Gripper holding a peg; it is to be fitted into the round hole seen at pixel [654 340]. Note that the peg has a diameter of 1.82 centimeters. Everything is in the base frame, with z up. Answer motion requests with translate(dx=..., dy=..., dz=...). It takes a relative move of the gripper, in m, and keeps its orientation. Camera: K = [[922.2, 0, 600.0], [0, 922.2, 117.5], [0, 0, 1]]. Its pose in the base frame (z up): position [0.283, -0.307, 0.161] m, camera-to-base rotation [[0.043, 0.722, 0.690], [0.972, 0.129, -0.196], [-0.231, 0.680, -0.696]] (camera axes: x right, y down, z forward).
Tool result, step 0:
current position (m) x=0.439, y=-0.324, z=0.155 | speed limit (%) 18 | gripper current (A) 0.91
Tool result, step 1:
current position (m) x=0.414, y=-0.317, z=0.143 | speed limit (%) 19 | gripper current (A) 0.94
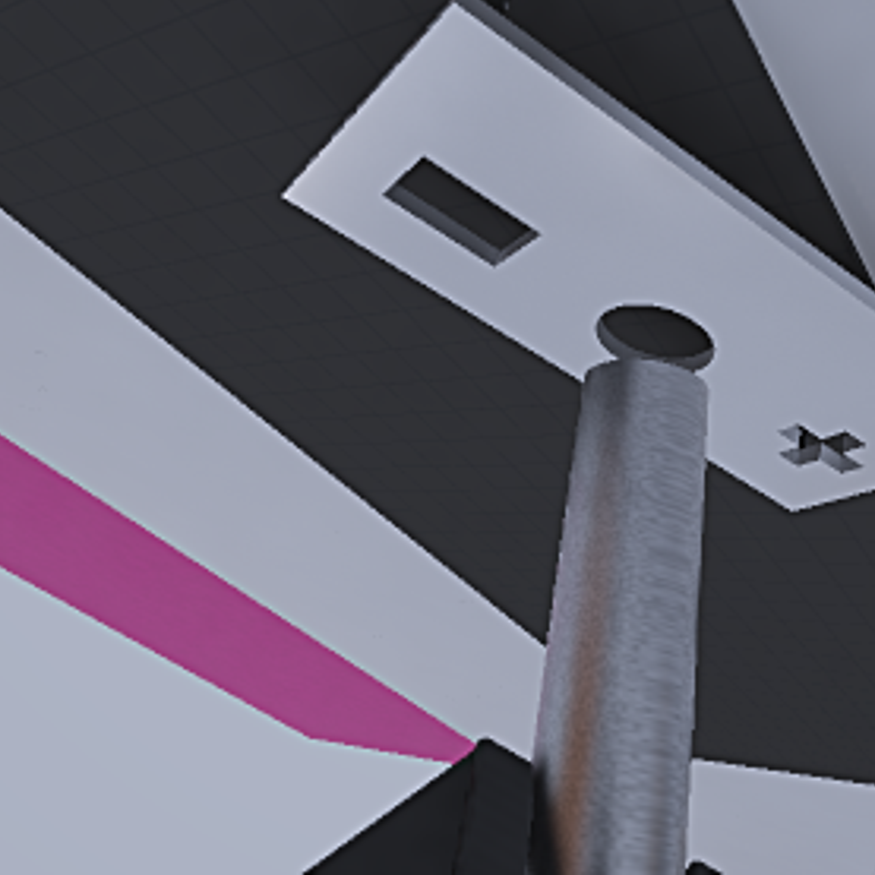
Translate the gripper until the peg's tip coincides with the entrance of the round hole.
translate(dx=0.030, dy=-0.004, dz=-0.027)

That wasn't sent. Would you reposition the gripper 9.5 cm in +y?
translate(dx=0.000, dy=0.095, dz=0.000)

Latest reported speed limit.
19%
